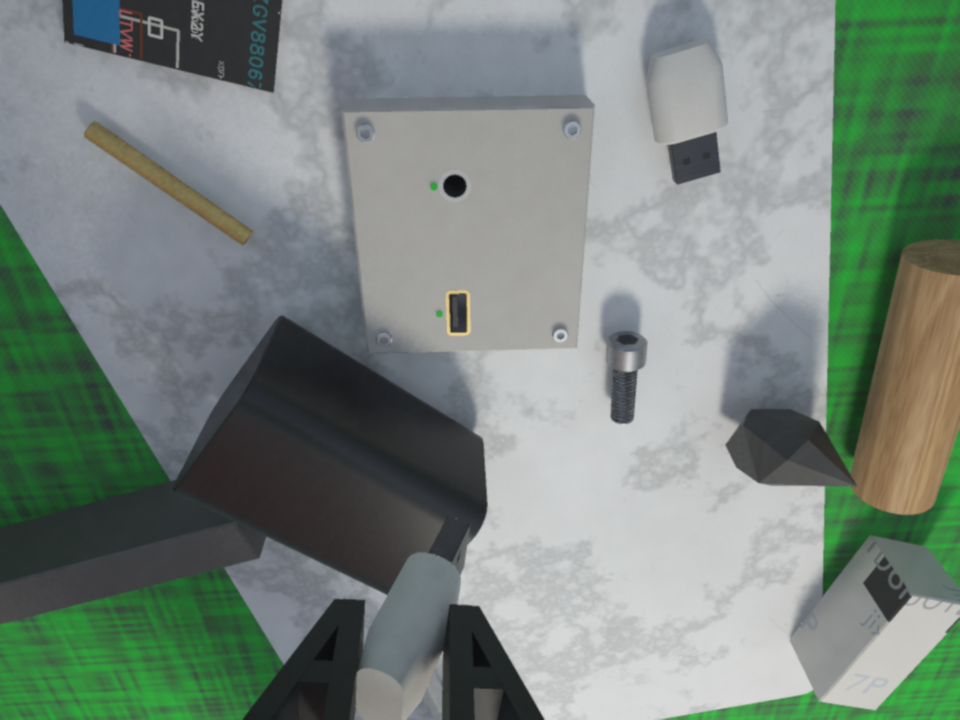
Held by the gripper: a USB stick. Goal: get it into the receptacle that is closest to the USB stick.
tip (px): (456, 541)
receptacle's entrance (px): (458, 313)
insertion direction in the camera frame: [-0.04, -0.51, 0.86]
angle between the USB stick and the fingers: 20.3°
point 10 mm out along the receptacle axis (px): (458, 330)
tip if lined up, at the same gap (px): (462, 520)
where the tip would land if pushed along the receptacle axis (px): (454, 329)
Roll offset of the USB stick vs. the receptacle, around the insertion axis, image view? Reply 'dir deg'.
cw 7.1
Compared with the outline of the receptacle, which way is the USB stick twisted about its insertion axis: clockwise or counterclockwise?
It's twisted clockwise.
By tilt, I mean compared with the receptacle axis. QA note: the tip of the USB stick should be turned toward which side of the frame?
Left
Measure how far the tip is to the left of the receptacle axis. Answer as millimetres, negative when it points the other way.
+1.2
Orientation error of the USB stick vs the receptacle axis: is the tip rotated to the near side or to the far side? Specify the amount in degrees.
0.0°
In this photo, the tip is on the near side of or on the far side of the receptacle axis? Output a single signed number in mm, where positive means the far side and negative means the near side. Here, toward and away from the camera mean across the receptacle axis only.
+5.2
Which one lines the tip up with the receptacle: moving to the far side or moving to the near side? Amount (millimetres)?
near side, 5.2 mm
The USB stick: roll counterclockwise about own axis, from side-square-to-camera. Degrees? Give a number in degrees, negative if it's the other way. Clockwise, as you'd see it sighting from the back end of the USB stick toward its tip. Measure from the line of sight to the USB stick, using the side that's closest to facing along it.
+12.9
